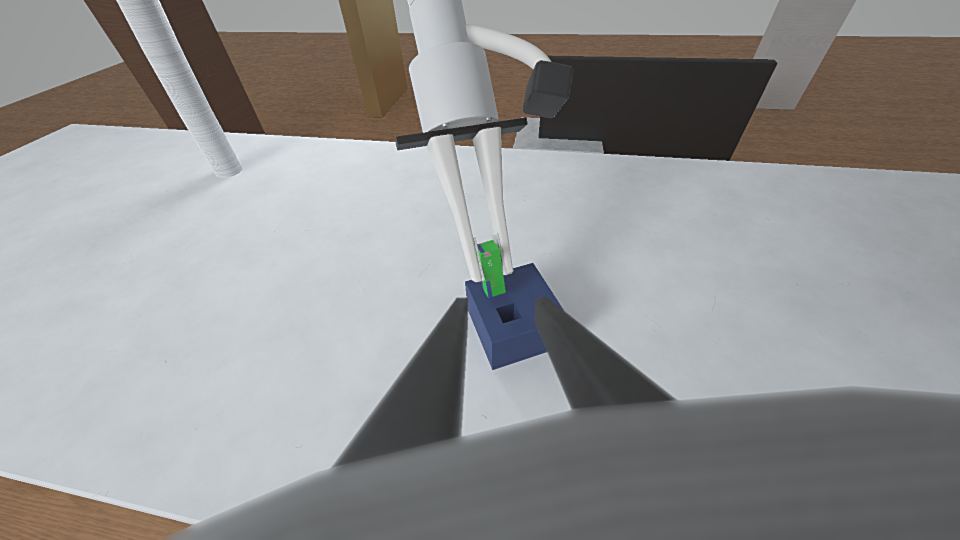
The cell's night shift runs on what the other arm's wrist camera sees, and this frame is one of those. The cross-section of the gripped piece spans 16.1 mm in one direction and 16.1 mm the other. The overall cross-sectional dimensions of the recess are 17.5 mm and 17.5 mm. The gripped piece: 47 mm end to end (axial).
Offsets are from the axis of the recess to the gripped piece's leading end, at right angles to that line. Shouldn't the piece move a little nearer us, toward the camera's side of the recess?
Yes
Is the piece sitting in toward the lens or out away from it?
out
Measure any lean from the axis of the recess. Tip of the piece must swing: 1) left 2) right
1
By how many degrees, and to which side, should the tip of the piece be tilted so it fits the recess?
7° to the left
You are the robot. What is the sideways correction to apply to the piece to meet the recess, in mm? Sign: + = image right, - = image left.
+13.1 mm
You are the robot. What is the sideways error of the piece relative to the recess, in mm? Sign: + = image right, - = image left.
-13.1 mm
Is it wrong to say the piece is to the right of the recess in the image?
Yes
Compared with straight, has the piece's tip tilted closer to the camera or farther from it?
Closer to the camera.
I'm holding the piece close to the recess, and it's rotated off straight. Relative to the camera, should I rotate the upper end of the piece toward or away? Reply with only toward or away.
toward
